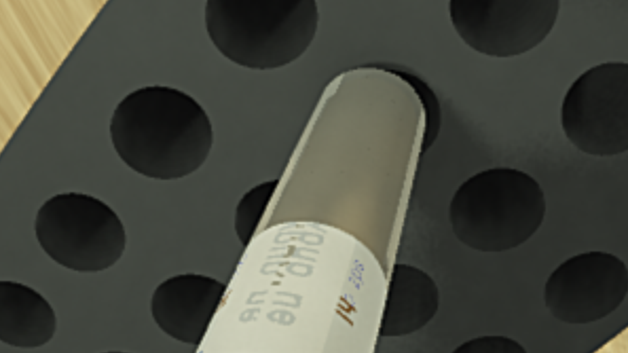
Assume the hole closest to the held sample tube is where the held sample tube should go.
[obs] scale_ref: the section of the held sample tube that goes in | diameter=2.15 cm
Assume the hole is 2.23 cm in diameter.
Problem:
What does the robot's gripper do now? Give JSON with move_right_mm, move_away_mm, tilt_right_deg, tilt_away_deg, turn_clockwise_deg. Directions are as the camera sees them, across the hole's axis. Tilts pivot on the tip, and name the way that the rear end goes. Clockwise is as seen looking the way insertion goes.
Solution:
{"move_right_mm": 3.1, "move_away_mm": 4.0, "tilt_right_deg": 12, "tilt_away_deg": 0, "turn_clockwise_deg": 0}
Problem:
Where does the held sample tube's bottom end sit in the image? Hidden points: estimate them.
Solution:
(372, 115)
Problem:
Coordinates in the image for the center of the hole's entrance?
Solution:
(388, 119)
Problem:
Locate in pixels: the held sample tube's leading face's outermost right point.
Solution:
(419, 113)
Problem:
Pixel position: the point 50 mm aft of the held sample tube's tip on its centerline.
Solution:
(318, 267)
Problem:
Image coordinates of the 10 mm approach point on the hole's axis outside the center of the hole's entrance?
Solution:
(391, 141)
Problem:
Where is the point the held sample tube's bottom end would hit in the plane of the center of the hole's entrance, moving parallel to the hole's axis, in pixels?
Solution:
(370, 104)
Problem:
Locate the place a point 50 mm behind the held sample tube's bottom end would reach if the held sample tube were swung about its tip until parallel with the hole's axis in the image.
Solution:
(387, 262)
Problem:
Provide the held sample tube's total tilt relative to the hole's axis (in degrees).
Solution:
12°
